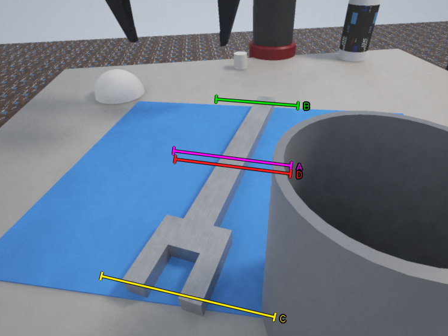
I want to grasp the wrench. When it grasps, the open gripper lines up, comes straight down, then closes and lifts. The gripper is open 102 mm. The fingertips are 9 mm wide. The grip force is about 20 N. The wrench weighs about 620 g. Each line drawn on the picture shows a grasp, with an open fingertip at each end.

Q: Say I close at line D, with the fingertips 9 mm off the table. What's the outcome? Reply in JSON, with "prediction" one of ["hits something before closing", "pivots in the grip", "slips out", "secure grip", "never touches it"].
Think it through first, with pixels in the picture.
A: Open fingertips: (175, 159) and (290, 173)
Way in: clear.
The fingers overlap it by 4 mm from their tips.
Width at the pads: 21 mm
Once gripped, the pads press on it about 5° from head-on.
Weight: about 620 g
Center of mass: (231, 168), 0 mm horizontally from the middle of where it's gripped
The pads can hold that.
Answer: {"prediction": "secure grip"}
